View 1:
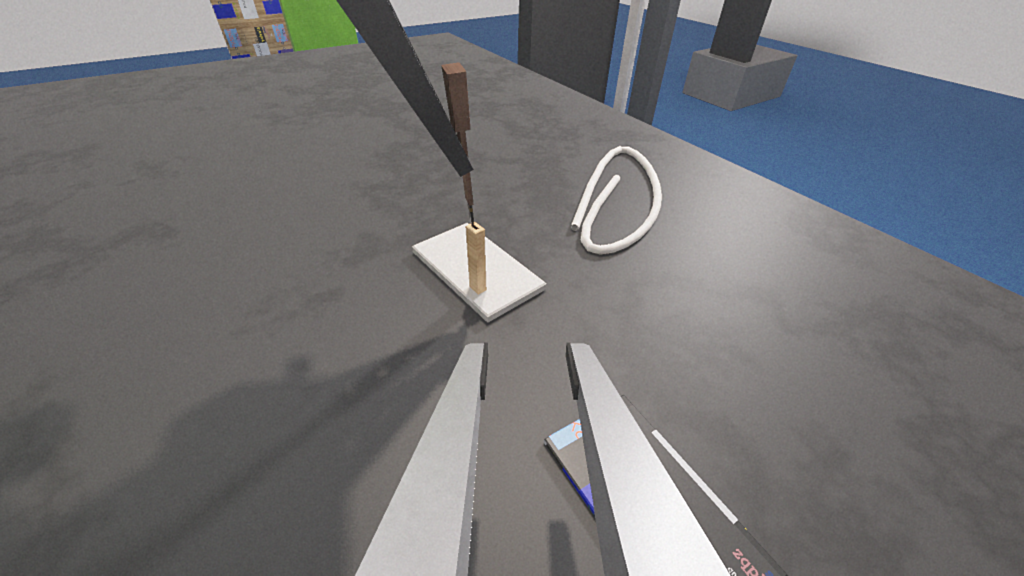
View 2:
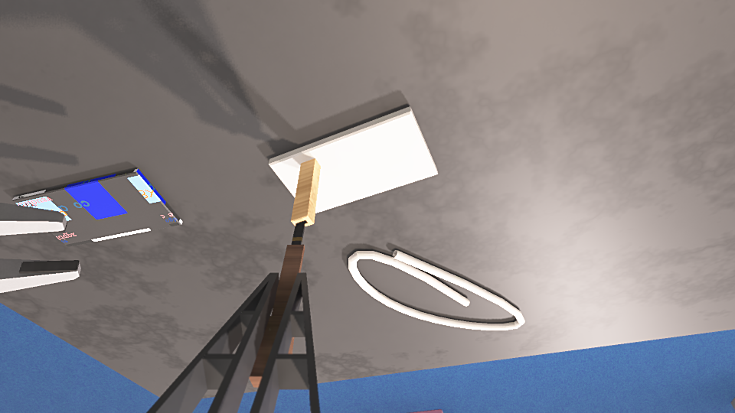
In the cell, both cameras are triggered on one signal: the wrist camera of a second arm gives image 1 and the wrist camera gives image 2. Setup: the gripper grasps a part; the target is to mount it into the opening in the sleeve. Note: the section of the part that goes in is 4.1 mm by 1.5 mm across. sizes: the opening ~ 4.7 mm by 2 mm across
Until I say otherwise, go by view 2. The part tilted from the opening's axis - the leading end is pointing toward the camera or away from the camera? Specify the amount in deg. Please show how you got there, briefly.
If it were straight, the part would be seen about 48° from end-on
It's seen about 45° from end-on
Its rear end leans 48 - 45 = 3° toward the camera, so its leading end points away from the camera
So: away, 3 degrees

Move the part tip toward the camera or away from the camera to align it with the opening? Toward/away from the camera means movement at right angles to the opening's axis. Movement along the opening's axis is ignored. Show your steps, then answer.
View 2: leading end at (300, 224), opening at (302, 222)
View 1: leading end at (472, 224), opening at (474, 227)
Let g be the gap along the axis, d the offset away from view 2's camera, and s the offset to the right in view 2
s ≈ -0.7 mm
In view 2 it looks 0.7 mm out along the axis: 0.74 g + 0.67 d = 0.7
In view 1 it looks -1.3 mm across the axis (right is positive): 1.0 d + 0.03 s = -1.3
Solving: g = 2.1 mm, d = -1.3 mm
So: away

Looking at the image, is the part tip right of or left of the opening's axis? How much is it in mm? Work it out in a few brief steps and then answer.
Leading end at (300, 224), opening at (302, 222)
Gap along the axis ≈ 2.0 mm
Pushed straight in, it lands at (301, 220)
Its miss has a component of 1.5 px left
Scale that way ≈ 2.25 px/mm
Offset = 1.5 / 2.25 = 0.7 mm
So: left, 0.7 mm

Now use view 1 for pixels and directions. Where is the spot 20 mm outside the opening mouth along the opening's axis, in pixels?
(473, 191)

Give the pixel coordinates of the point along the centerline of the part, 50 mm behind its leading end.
(460, 125)

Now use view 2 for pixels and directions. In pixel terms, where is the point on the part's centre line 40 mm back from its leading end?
(285, 298)

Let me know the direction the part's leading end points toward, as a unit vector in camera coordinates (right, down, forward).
[0.02, -0.66, 0.75]

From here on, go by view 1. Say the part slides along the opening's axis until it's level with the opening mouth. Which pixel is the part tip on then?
(472, 228)
